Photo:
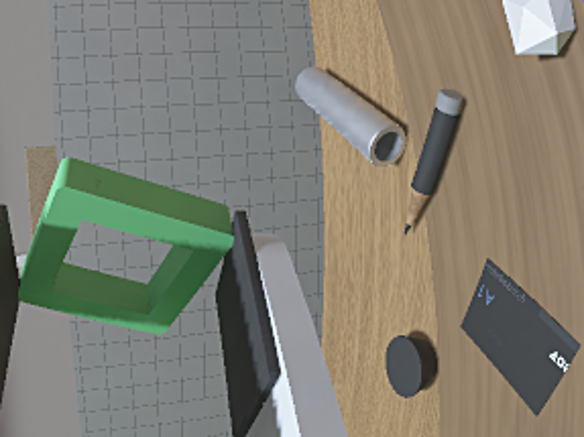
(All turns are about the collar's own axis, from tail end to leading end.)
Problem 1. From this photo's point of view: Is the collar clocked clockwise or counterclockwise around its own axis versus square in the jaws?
Clockwise
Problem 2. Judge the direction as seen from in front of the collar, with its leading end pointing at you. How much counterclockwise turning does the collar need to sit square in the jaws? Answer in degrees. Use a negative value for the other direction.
-20
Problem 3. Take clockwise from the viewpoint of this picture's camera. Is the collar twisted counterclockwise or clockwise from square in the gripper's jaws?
Clockwise
